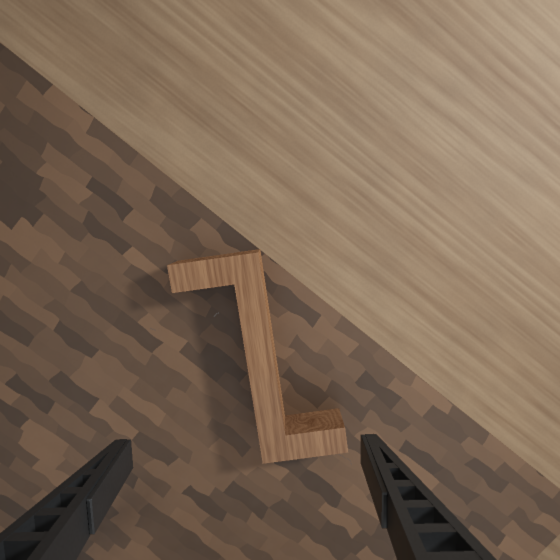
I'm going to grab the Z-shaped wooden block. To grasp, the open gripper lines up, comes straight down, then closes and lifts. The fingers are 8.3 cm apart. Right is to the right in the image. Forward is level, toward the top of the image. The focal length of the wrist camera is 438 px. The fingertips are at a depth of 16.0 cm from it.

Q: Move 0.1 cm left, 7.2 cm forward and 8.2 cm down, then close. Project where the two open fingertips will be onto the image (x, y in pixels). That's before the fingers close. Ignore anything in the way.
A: (176, 242) and (334, 238)

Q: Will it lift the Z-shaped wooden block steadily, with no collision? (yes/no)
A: no

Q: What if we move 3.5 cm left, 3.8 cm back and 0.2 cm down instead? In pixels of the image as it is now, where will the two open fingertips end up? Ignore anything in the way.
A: (48, 542) and (265, 537)
